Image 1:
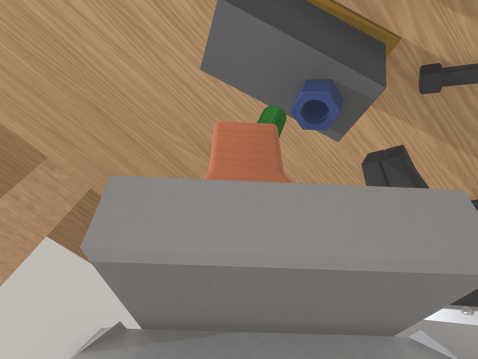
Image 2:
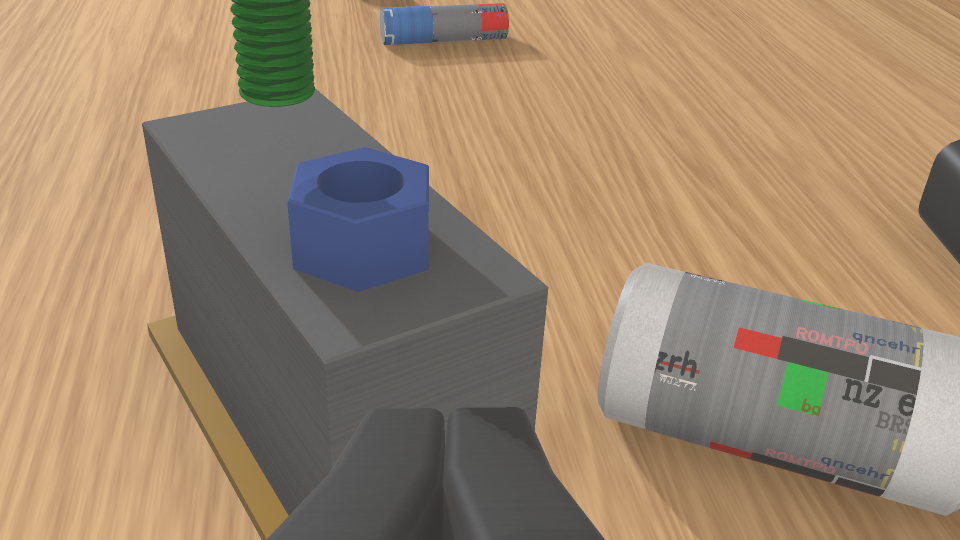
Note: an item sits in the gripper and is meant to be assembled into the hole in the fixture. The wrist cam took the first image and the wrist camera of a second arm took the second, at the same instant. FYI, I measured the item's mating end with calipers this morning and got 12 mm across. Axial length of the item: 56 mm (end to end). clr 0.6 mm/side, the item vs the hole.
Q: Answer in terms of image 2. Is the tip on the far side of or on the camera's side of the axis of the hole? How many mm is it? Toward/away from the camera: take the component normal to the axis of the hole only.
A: 13 mm to the far side

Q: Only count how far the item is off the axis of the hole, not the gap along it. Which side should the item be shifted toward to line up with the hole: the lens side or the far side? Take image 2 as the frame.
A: the lens side

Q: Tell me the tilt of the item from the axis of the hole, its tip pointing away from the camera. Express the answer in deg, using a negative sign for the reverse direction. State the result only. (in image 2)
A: -1

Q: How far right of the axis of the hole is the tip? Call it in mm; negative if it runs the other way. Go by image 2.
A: -12

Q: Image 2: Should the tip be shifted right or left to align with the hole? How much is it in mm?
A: 12 mm right

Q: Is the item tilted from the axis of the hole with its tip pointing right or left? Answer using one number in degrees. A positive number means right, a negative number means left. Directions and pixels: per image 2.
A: -1
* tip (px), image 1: [274, 116]
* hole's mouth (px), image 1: [314, 112]
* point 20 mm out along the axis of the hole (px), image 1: [307, 137]
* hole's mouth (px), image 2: [360, 181]
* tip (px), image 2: [277, 92]
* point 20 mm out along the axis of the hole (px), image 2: [356, 55]
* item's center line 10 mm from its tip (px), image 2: [272, 30]
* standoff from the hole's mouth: 9 mm
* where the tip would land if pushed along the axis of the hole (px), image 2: [281, 146]
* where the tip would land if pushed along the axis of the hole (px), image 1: [278, 105]
